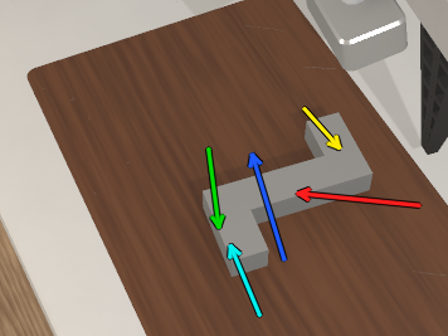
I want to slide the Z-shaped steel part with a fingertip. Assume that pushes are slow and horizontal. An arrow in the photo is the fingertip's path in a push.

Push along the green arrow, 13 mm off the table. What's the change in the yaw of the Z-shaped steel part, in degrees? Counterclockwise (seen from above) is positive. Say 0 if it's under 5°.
22
